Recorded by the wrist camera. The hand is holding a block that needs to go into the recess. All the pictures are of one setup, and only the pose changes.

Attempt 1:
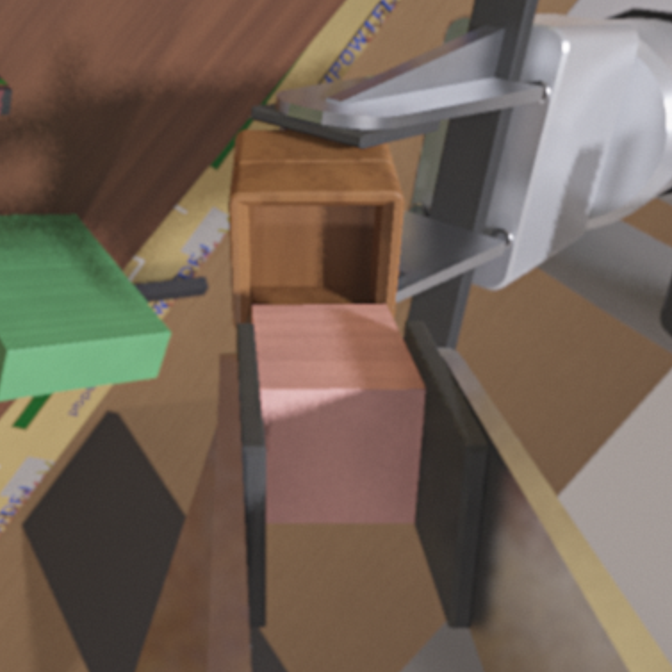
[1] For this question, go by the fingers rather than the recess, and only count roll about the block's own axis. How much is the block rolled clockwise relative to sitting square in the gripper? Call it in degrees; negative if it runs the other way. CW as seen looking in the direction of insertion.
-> 0

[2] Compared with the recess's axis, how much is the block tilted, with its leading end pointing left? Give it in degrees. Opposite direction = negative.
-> 5

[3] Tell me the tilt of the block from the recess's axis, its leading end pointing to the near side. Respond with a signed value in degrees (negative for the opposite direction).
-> -10

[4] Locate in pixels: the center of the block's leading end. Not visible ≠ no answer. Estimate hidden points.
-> (317, 363)

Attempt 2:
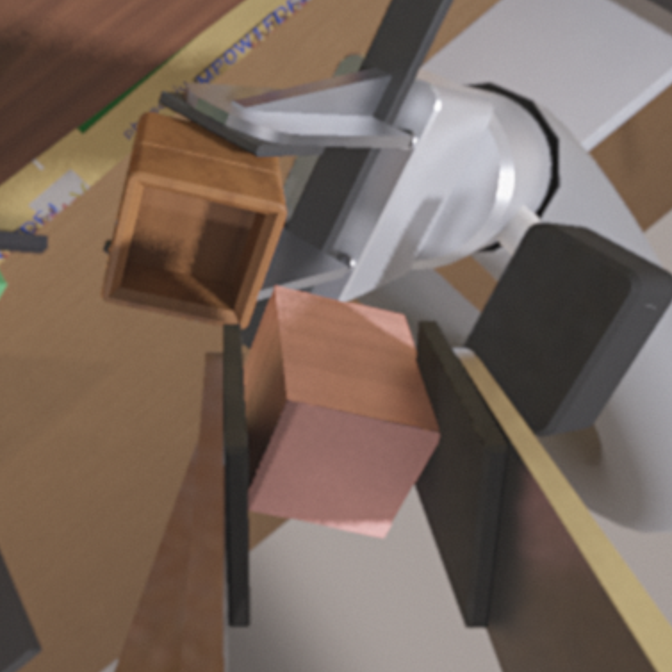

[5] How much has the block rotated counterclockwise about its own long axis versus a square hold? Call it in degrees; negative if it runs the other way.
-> -17

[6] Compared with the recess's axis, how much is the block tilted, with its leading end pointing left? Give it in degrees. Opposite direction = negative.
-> 0

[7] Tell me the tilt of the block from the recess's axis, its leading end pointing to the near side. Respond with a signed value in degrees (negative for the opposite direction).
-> -1

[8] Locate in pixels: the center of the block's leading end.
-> (317, 351)

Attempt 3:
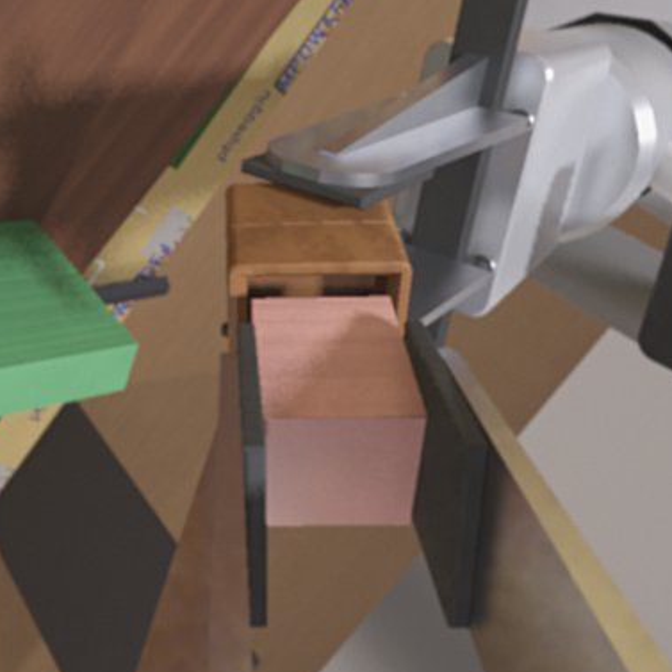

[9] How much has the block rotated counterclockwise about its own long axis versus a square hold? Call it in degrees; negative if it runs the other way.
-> 0

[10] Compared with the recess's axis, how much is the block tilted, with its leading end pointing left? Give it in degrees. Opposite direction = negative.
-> 0

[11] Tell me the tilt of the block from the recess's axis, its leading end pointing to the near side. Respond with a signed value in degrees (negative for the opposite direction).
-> 0

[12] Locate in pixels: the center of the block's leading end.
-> (317, 350)
